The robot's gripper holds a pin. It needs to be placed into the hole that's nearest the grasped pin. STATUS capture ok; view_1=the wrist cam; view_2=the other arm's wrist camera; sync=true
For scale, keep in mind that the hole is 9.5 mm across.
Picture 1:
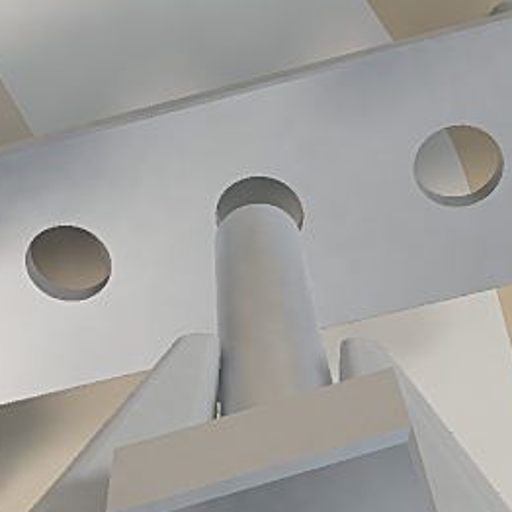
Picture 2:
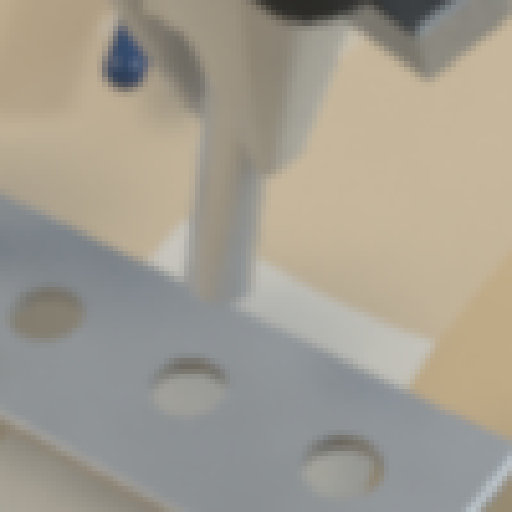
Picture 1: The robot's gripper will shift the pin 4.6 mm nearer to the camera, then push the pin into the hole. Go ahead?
Not yet. That move goes the wrong way. Swing the pin's rear end 5° to the left and 5° further from the camera, pivoting on its tip. Shift the pin 4.6 mm further from the camera. Then push it straight in.

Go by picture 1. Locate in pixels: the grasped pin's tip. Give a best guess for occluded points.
(257, 239)

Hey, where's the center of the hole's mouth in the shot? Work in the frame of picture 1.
(259, 216)

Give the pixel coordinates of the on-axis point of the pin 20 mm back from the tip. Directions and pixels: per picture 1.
(270, 347)

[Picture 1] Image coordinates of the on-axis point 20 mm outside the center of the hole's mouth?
(251, 319)

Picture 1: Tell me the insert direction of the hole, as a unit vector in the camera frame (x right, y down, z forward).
[0.01, -0.36, 0.93]

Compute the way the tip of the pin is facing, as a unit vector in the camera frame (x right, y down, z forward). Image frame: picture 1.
[-0.07, -0.29, 0.95]

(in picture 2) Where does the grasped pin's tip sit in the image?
(218, 285)

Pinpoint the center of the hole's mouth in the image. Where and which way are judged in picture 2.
(188, 386)

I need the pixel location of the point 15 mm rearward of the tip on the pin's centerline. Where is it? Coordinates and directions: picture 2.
(230, 188)

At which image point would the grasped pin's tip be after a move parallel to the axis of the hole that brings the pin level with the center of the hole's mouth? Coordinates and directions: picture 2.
(221, 370)

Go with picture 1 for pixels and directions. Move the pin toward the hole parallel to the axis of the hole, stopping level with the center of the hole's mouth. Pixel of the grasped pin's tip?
(261, 177)
